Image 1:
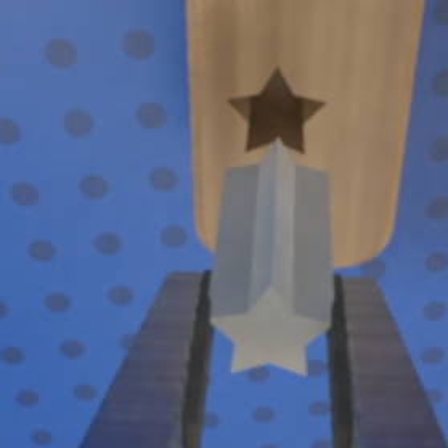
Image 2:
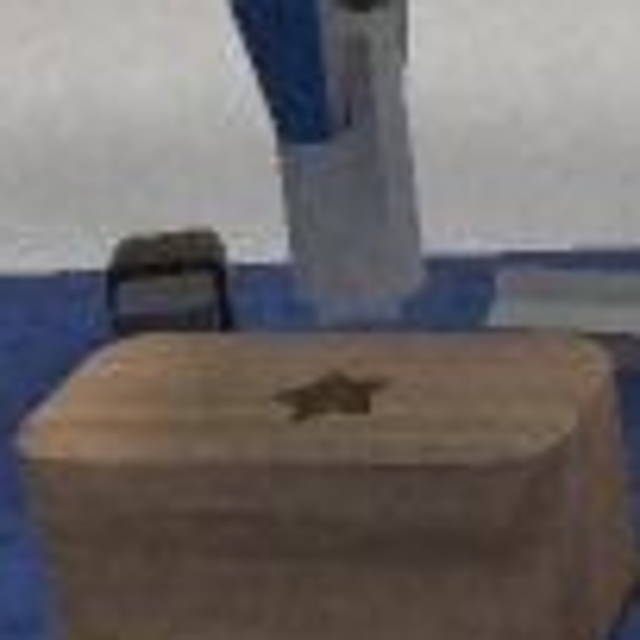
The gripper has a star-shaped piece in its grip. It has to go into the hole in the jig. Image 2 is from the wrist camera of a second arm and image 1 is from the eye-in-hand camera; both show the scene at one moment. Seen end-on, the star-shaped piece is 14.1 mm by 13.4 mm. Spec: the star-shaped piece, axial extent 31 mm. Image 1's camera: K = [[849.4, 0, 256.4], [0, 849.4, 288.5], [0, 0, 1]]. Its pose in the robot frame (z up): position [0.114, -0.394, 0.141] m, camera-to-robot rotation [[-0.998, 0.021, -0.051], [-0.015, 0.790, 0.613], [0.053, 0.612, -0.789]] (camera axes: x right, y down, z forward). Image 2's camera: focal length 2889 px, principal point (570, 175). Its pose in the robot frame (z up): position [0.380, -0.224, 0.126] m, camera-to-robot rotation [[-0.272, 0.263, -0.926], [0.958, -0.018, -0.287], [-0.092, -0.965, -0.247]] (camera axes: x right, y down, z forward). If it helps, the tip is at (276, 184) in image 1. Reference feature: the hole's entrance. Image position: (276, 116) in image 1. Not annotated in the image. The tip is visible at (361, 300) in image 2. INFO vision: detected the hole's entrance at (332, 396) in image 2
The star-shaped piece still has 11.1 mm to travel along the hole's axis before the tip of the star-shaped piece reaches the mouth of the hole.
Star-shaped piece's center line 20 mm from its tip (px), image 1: (272, 274)
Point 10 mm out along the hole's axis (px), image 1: (274, 149)
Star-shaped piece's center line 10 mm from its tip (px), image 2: (350, 213)
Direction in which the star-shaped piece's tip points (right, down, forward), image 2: [0.09, 0.94, 0.34]
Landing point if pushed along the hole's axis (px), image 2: (375, 395)
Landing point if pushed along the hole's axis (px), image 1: (277, 146)
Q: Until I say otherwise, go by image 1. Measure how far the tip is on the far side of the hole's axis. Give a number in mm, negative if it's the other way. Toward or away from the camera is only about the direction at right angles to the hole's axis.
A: +4.8
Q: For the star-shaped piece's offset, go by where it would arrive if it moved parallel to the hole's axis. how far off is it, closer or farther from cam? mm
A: farther, 4.8 mm
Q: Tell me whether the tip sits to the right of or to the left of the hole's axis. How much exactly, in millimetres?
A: 0.4 mm right
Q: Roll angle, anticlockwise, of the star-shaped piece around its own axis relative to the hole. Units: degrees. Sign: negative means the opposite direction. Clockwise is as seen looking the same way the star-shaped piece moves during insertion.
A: 0
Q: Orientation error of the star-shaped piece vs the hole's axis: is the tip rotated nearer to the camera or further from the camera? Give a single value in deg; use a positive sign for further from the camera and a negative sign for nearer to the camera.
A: -2
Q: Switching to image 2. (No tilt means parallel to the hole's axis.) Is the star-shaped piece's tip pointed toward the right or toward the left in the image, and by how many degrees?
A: Toward the left, 2°
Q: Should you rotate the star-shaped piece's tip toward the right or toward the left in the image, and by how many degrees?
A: Toward the right, 2°
